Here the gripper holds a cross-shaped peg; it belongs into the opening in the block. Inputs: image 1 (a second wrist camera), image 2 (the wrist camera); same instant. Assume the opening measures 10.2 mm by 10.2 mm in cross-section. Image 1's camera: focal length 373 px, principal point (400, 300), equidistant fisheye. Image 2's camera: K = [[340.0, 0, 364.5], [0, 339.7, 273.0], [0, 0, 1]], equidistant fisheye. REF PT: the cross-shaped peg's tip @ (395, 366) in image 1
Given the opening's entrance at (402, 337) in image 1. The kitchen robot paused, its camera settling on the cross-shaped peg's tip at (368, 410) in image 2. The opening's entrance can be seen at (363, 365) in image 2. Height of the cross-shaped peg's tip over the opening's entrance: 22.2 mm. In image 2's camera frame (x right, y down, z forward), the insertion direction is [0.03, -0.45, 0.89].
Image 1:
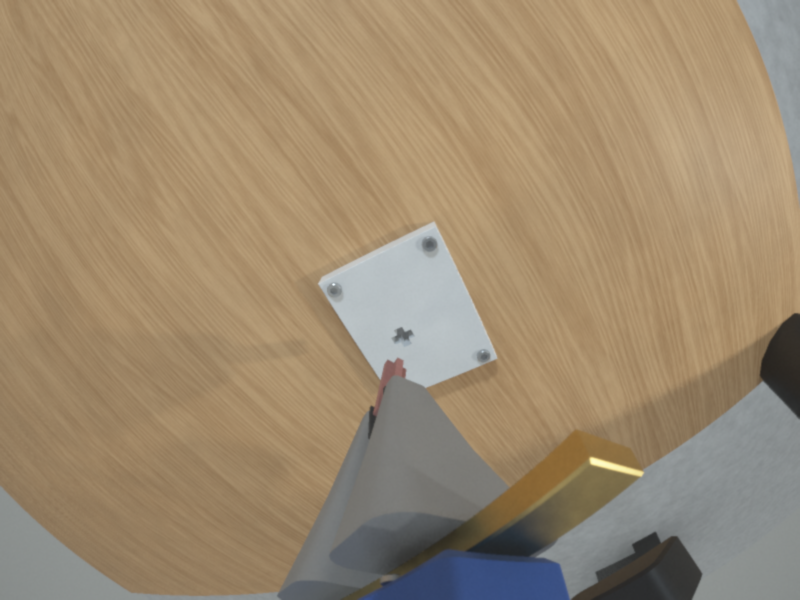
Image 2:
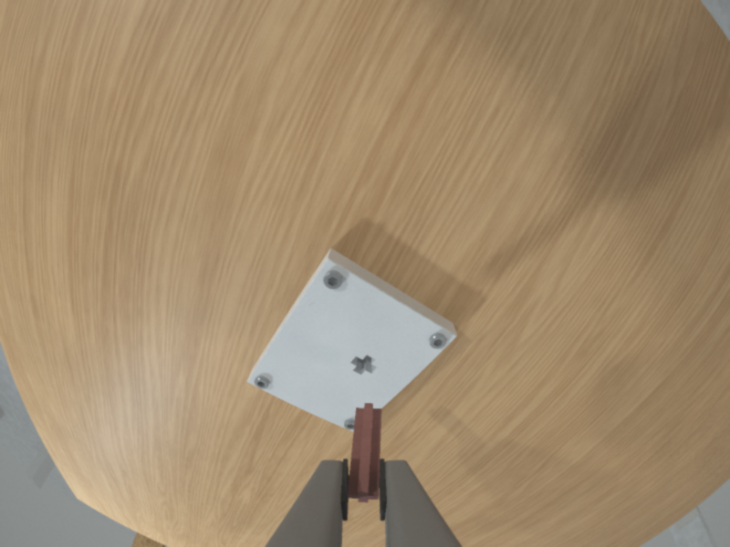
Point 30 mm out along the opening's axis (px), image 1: (401, 375)
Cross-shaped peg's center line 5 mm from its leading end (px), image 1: (394, 373)
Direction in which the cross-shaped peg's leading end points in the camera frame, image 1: [0.07, -0.36, 0.93]
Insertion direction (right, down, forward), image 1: [0.02, -0.42, 0.91]
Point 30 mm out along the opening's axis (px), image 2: (361, 424)
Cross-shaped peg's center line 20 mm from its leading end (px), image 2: (365, 460)
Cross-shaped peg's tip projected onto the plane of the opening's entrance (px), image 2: (369, 368)
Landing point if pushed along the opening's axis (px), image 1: (396, 339)

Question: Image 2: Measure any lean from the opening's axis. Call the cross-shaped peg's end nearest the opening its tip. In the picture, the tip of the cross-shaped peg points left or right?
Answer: right

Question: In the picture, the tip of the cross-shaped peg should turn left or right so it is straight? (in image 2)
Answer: left

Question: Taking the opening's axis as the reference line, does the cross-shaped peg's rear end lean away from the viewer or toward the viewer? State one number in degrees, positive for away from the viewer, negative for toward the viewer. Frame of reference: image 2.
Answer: 5

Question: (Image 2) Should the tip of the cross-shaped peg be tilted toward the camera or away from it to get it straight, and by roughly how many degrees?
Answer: Away from the camera, 5°

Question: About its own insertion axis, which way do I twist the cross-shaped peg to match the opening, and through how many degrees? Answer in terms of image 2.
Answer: Clockwise, through 34 degrees.

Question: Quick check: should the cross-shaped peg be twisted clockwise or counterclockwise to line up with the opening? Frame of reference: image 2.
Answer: clockwise

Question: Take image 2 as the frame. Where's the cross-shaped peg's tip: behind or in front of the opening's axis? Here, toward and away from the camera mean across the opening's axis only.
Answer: Behind
